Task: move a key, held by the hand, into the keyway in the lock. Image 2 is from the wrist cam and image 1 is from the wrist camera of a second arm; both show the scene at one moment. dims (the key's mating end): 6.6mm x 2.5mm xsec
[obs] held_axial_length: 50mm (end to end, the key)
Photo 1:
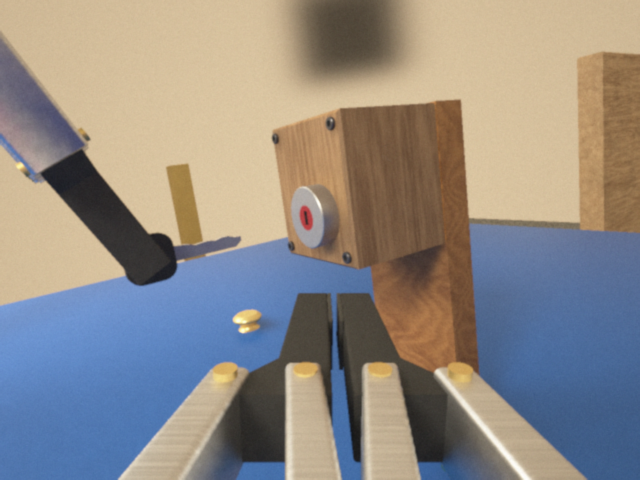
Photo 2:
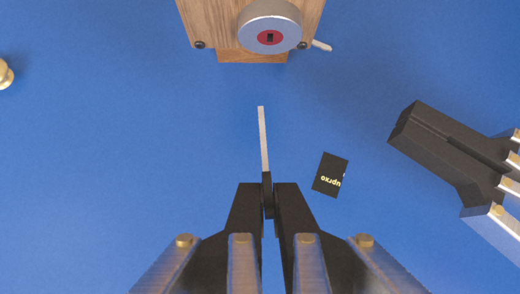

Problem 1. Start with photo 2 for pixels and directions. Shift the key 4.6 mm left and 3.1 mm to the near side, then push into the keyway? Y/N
No. That move goes the wrong way. Swing the key's back end 4° left, pivoting on its leading end. Move the key 4.6 mm right and 3.1 mm to the near side. Then push it straight in.
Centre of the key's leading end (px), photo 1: x=239, y=237
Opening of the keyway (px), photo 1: x=306, y=218
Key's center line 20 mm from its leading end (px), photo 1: x=197, y=247
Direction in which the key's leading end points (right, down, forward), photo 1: [0.80, -0.21, 0.57]
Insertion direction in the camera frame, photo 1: [0.84, -0.21, 0.50]
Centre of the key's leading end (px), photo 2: x=260, y=106
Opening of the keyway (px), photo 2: x=270, y=37
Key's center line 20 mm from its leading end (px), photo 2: x=263, y=149
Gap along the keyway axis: 33.4 mm
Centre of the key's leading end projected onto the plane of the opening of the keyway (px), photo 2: x=260, y=41
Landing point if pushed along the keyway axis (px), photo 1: x=302, y=224

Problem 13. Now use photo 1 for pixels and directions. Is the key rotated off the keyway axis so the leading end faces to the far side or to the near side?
Far side

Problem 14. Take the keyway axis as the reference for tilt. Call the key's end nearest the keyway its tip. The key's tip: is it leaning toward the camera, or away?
away
